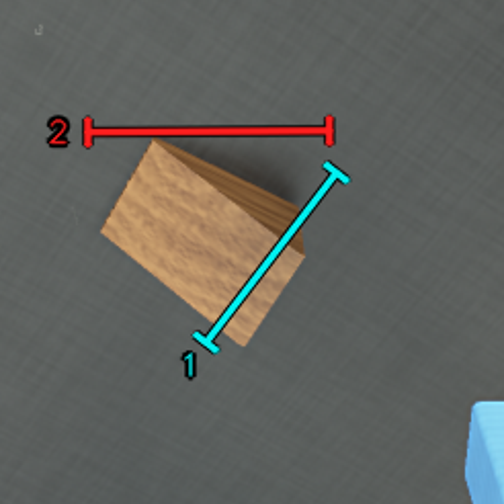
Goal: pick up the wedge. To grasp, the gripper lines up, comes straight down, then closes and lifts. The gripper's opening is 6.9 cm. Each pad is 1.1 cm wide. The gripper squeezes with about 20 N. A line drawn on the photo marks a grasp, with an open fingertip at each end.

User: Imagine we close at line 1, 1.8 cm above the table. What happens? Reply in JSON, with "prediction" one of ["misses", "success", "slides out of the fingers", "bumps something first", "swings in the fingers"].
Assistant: {"prediction": "success"}
